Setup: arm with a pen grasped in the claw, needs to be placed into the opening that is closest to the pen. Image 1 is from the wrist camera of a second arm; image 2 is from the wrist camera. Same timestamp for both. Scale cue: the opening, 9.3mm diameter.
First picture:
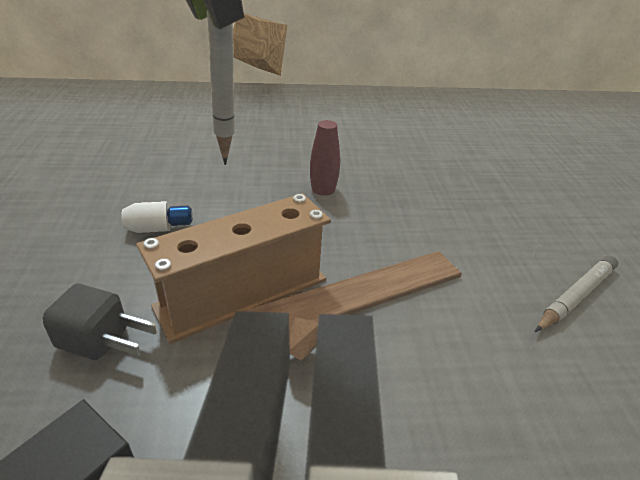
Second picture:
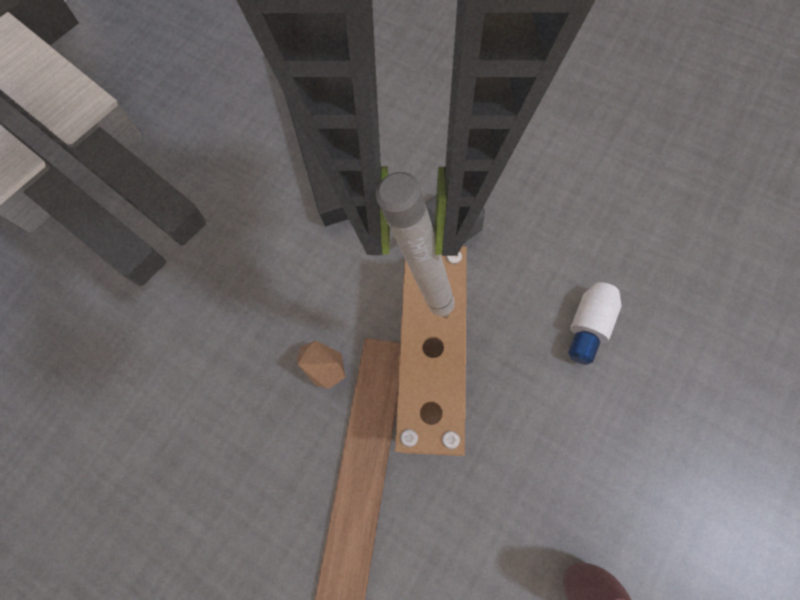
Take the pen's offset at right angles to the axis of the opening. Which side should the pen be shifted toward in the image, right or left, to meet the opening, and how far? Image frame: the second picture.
Left, 5 mm
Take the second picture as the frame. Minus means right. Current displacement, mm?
-5 mm
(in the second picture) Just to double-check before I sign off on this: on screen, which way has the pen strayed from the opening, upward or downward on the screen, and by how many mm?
Upward, 3 mm
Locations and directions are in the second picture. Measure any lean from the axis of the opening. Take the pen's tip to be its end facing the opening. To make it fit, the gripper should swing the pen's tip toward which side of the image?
Left
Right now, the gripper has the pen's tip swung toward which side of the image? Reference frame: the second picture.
Right
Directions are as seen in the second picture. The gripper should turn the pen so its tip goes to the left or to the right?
So the tip goes to the left.
